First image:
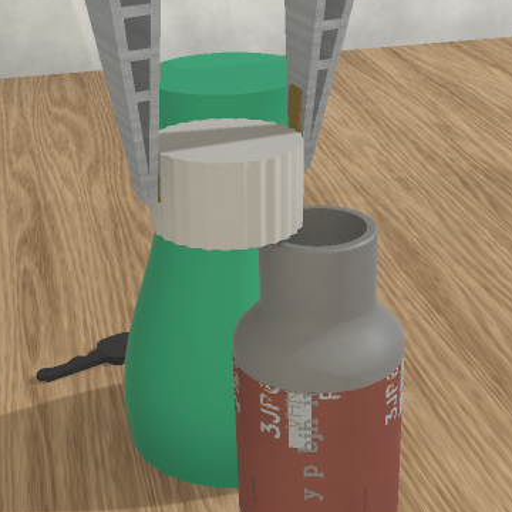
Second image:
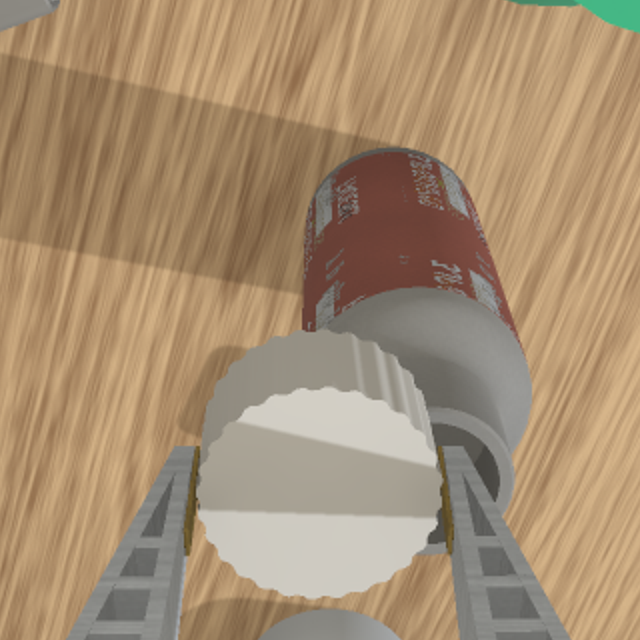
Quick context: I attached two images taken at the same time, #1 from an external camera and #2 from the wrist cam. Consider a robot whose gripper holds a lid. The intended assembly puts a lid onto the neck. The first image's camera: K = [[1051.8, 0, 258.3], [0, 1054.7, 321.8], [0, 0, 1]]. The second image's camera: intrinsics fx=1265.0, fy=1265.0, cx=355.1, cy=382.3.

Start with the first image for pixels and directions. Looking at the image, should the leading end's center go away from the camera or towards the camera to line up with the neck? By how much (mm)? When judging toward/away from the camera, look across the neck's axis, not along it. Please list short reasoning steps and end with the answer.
The first image: leading end at (227, 221), neck at (317, 226)
The second image: leading end at (316, 432), neck at (428, 485)
Let g be the gap along the axis, d the offset away from the first image's camera, and s the offset to the right in the first image
s ≈ -19.8 mm
In the first image it looks 1.2 mm out along the axis: 0.92 g + 0.38 d + 0.02 s = 1.2
In the second image it looks -10.0 mm out along the axis: 0.53 g - 0.66 d + 0.54 s = -10.0
Solving: g = 1.6 mm, d = 0.3 mm
Answer: 0.3 mm towards
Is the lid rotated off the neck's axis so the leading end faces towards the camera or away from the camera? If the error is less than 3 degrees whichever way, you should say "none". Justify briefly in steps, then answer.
If it were straight, the lid would be seen about 68° from end-on
It's seen about 69° from end-on
Its back end leans 69 - 68 = 1° away from the camera, so its leading end points towards the camera
Answer: none
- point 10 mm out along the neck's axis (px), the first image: (317, 183)
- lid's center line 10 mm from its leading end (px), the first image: (226, 177)
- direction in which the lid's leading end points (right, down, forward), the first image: [0.01, 0.90, 0.44]
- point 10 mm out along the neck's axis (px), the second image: (434, 521)
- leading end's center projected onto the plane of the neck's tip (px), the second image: (316, 426)
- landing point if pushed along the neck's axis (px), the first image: (227, 228)
